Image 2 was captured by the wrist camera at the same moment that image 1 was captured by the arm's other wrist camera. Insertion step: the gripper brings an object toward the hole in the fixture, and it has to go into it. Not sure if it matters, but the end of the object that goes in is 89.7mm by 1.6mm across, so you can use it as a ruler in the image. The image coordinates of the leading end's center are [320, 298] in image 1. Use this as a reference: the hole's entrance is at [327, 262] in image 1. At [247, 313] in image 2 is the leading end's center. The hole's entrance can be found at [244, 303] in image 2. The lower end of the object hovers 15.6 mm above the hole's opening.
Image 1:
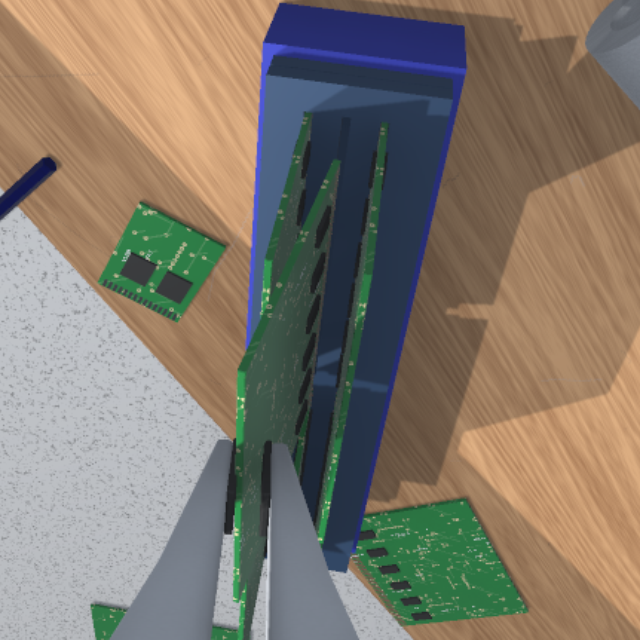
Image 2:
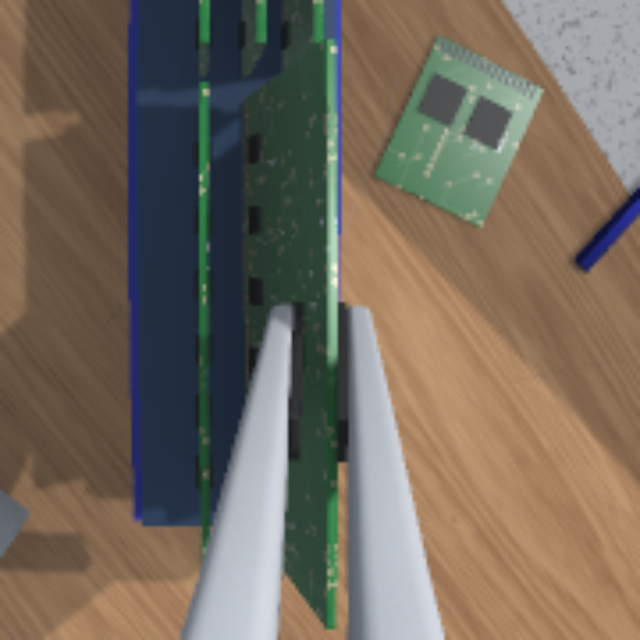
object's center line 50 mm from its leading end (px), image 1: [261, 450]
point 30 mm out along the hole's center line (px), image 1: [314, 335]
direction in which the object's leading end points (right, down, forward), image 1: [0.30, -0.66, 0.69]
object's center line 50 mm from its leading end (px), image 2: [307, 333]
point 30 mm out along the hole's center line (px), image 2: [251, 324]
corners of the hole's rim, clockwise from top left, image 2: [240, 110], [250, 110], [249, 486], [239, 486]
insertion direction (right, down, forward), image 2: [-0.07, -0.13, 0.99]
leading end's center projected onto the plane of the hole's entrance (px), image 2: [244, 302]
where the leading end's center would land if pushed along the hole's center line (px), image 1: [327, 262]

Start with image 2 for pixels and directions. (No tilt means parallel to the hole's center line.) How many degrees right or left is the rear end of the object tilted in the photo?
8° right.

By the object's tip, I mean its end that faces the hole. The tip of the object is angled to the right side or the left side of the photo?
It is angled to the left side.

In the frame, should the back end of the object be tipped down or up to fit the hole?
down

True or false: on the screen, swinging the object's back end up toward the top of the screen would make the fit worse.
True
